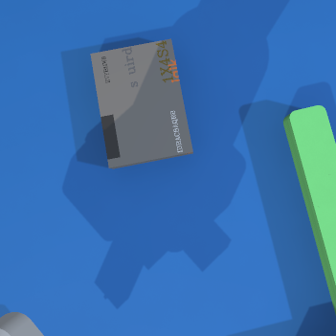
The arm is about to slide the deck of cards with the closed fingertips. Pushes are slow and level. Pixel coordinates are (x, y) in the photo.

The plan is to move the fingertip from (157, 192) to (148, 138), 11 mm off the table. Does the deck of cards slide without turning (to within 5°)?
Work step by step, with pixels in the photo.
In the photo, it goes mostly up.
The center of mass is at (142, 104).
The push's line passes through the center of mass.
Pushing up, through the center of mass, slides it with almost no turn.
Answer: Yes
